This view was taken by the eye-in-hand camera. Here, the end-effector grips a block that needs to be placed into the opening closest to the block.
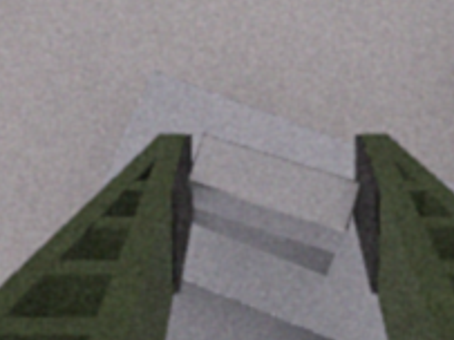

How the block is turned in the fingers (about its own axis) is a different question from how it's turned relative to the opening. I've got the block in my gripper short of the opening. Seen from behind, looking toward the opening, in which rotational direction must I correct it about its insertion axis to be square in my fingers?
Counter-clockwise
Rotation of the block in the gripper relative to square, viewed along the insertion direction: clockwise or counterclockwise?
Clockwise
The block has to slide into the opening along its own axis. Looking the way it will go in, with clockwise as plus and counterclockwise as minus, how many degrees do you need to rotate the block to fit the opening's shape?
+3.8°
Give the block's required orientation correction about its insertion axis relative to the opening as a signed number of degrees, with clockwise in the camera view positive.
3.8°
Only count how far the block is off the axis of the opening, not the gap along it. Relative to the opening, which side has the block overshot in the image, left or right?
Right
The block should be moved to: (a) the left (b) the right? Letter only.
a
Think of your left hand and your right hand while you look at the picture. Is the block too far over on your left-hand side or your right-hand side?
It's too far over on the right-hand side.
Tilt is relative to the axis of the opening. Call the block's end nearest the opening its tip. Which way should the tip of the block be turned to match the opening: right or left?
Right
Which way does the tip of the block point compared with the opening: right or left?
Left
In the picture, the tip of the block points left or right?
left
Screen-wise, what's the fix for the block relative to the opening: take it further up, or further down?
Take it further up on the screen.
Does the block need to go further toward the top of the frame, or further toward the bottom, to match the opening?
Further toward the top
